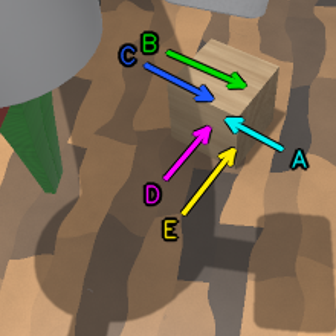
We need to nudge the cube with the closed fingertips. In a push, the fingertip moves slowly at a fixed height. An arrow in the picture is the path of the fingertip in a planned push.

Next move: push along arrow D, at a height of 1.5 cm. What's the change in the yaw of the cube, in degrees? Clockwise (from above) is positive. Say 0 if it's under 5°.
0
